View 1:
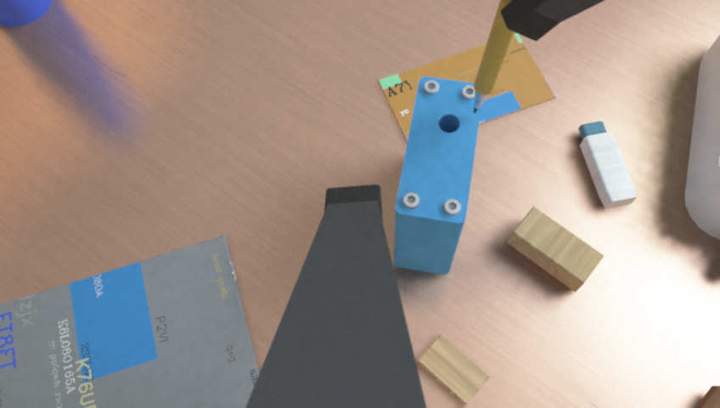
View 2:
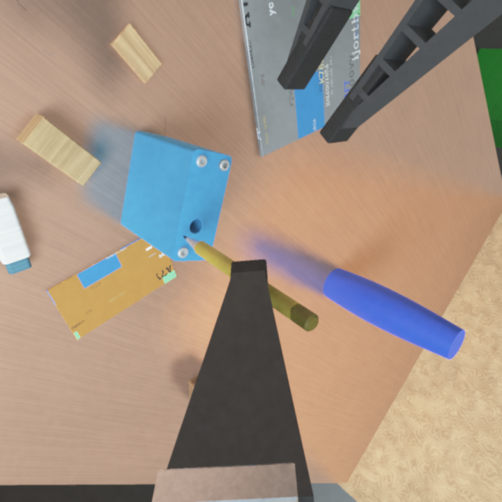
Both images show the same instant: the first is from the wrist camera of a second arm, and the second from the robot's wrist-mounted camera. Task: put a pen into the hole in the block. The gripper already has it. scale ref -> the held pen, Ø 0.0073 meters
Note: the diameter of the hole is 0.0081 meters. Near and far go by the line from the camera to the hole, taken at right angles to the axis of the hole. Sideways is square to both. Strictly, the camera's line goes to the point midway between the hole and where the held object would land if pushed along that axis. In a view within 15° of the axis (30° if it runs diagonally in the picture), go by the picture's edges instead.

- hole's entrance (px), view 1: (449, 123)
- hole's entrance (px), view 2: (196, 226)
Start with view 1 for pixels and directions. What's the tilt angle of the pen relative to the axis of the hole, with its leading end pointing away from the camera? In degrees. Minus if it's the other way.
-1
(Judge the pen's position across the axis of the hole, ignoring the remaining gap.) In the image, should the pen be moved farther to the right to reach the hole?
No
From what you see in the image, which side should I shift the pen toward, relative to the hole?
The left
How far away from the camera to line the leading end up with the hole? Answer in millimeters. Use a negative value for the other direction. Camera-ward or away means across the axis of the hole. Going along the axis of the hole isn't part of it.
-5.2
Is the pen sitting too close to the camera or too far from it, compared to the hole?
Too far
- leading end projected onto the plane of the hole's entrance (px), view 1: (473, 116)
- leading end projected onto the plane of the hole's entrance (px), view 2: (180, 234)
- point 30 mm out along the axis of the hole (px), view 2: (229, 244)
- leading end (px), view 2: (183, 236)
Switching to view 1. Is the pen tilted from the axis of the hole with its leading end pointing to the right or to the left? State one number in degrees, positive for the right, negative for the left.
-3
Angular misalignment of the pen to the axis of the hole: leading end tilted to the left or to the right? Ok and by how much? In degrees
3° left
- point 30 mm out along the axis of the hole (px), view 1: (456, 78)
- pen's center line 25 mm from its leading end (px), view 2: (208, 253)
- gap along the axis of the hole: 2.7 mm
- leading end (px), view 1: (474, 112)
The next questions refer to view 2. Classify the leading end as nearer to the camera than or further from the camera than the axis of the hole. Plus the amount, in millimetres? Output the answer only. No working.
6.5 mm nearer
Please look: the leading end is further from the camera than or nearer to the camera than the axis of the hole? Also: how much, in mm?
6.5 mm nearer
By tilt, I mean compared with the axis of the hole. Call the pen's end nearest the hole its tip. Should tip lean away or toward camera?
toward
